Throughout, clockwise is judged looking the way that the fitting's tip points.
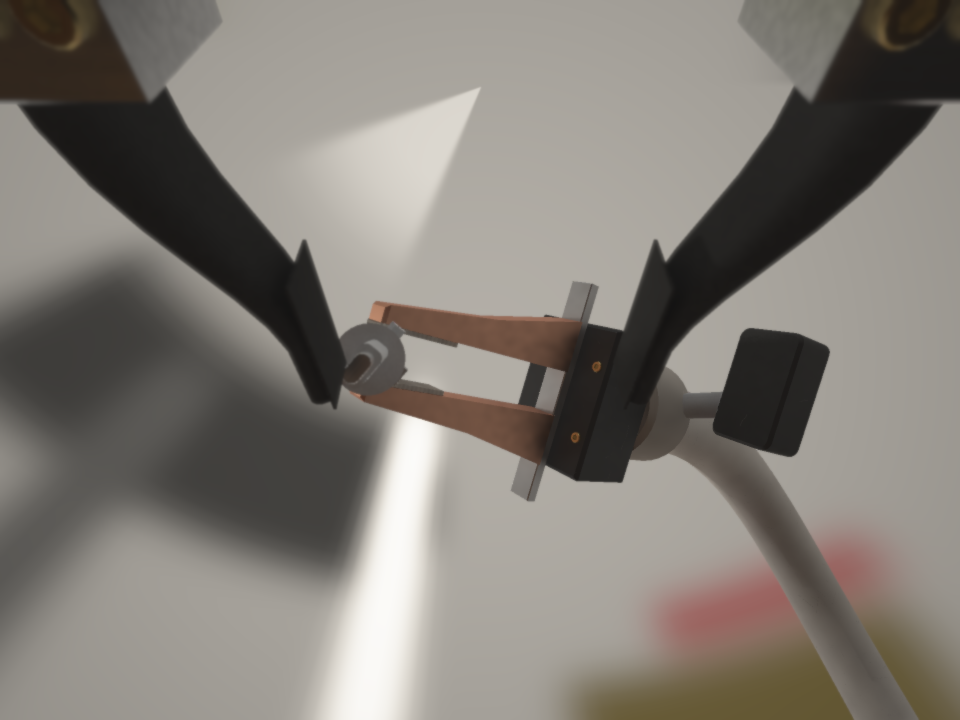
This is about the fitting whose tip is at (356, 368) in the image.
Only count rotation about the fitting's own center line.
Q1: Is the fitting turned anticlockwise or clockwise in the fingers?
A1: anticlockwise
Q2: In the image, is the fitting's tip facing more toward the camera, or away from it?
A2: toward
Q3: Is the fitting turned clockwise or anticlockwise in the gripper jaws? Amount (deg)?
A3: anticlockwise, 24.1°
